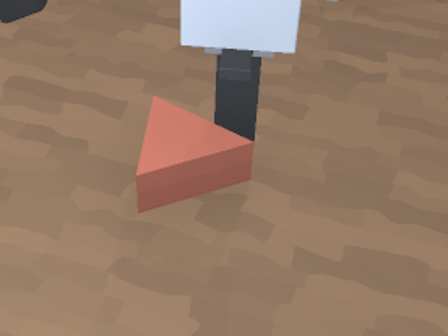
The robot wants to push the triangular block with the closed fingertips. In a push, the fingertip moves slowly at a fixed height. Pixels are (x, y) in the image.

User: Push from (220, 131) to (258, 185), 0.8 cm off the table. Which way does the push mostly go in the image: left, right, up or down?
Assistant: down

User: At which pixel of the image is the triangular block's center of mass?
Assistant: (181, 155)

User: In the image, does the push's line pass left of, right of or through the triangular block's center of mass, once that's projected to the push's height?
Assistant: Right of it

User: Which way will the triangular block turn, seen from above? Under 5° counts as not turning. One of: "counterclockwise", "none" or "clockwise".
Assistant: clockwise
